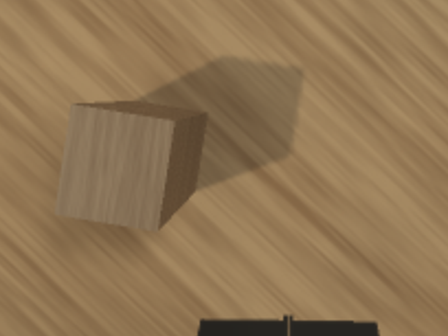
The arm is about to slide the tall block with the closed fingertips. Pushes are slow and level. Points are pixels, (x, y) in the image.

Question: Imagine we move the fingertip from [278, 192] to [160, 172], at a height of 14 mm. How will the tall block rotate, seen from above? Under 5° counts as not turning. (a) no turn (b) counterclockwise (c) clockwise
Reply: c
